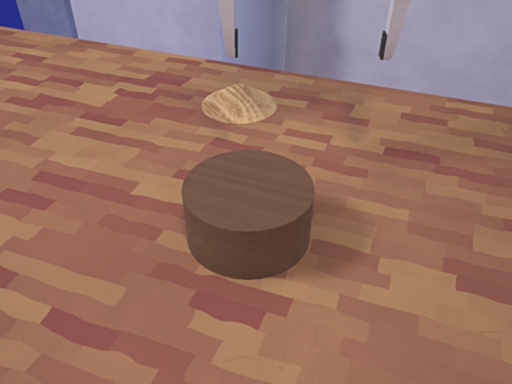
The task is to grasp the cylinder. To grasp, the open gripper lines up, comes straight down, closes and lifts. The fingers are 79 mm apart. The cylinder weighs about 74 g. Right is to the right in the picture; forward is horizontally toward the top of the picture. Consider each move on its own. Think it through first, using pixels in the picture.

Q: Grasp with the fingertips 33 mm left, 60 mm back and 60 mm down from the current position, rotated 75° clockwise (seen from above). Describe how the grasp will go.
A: Open fingertips: (233, 167) and (267, 260)
Their height above the table: 18 mm
Way in: clear.
The fingers overlap it by 15 mm from their tips.
Width at the pads: 67 mm
Once gripped, the pads press on it head-on.
Weight: about 74 g
Center of mass: (248, 210), 0 mm horizontally from the middle of where it's gripped
The pads can hold that.
Answer: It's held firmly, and lifts cleanly.

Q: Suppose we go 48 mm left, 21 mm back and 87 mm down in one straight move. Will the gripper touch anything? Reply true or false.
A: Path of the gripper's tip: (308, 56) to (226, 200)
Height above the table: 78 mm to -8 mm
After 92 mm, a finger hits the table at (297, 187).
Answer: true

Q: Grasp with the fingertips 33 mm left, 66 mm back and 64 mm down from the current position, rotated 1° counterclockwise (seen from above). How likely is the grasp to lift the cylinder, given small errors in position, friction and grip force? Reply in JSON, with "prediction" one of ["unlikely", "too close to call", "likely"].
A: Open fingertips: (173, 221) and (322, 222)
Their height above the table: 14 mm
Way in: clear.
The fingers overlap it by 19 mm from their tips.
Width at the pads: 67 mm
Once gripped, the pads press on it about 5° from head-on.
Weight: about 74 g
Center of mass: (248, 210), 6 mm horizontally from the middle of where it's gripped
The pads can hold that.
Answer: {"prediction": "likely"}

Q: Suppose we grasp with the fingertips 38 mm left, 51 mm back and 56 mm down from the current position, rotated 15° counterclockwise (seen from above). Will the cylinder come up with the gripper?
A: Open fingertips: (167, 202) and (308, 181)
Their height above the table: 22 mm
Way in: clear.
The fingers overlap it by 11 mm from their tips.
Width at the pads: 66 mm
Once gripped, the pads press on it about 10° from head-on.
Weight: about 74 g
Center of mass: (248, 210), 11 mm horizontally from the middle of where it's gripped
The pads can hold that.
Answer: Yes.
